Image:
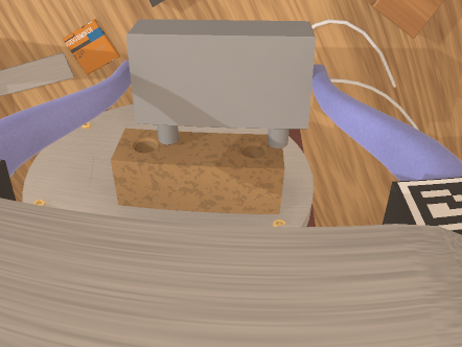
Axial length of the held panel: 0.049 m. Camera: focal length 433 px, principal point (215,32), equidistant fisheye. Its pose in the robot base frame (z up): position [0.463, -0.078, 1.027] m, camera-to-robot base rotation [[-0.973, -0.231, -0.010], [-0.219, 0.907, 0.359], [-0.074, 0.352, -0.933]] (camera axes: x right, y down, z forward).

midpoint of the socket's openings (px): (199,148)
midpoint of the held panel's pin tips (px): (222,142)
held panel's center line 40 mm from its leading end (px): (221,51)
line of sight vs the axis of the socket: 54 degrees
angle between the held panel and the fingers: 85 degrees
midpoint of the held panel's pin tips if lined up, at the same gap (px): (198,143)
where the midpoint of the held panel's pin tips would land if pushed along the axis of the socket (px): (222,146)
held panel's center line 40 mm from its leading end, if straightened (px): (223,51)
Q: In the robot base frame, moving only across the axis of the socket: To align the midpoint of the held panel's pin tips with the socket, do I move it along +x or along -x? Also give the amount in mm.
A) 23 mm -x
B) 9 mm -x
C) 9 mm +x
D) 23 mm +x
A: C
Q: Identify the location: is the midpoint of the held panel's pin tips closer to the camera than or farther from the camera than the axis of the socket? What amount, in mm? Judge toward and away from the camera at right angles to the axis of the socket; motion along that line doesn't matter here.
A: farther, 1 mm
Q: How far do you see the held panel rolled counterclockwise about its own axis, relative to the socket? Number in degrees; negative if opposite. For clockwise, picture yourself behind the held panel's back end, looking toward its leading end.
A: -1
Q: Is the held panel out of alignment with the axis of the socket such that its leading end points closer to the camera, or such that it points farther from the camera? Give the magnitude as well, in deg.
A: 0 degrees
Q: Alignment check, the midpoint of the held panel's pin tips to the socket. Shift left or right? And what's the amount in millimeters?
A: left, 10 mm
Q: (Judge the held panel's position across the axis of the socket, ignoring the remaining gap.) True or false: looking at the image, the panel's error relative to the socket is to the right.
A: True
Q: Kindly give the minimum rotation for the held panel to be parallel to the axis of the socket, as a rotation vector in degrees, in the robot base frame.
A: [0, 0, -1]
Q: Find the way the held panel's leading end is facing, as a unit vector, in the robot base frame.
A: [-0.24, 0.97, 0.00]
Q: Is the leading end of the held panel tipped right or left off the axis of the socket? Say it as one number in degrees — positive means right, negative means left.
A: 1
